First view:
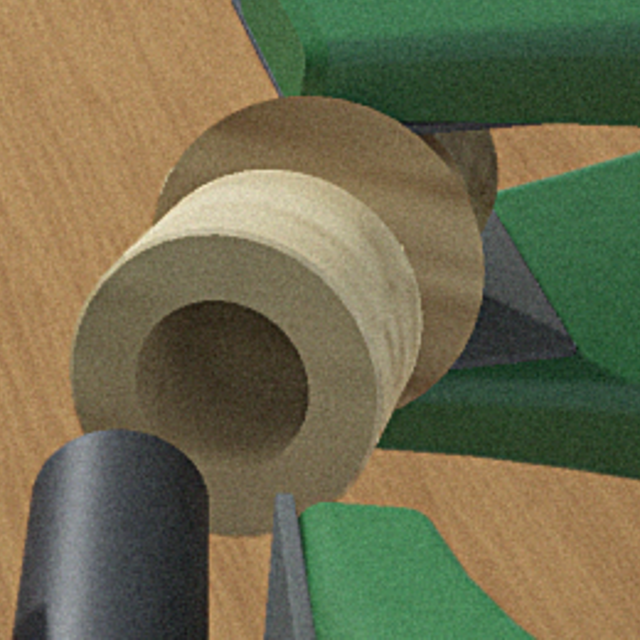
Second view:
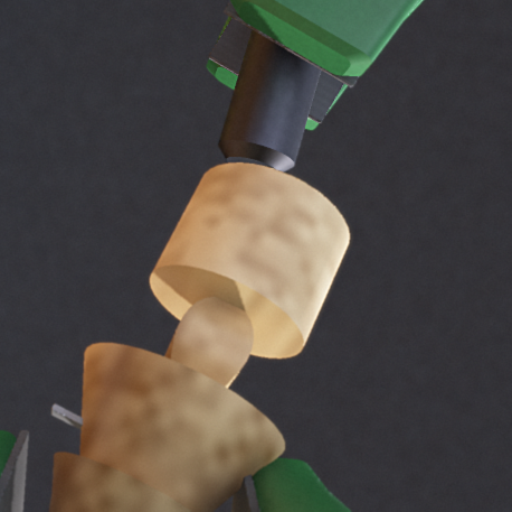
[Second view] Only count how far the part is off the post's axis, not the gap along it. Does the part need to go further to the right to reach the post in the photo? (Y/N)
N

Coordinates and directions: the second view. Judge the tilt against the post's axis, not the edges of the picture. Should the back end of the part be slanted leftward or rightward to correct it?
It should be slanted rightward.

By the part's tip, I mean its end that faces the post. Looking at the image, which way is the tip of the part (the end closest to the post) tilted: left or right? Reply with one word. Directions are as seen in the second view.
right

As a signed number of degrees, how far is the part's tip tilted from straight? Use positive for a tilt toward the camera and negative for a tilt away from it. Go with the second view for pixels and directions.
-17°

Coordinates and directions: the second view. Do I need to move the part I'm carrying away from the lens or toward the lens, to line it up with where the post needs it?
I need to move it away from the lens.

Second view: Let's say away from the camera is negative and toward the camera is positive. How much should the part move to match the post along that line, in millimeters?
-4.8 mm

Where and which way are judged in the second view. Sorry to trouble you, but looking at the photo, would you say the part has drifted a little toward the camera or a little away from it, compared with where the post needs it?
toward
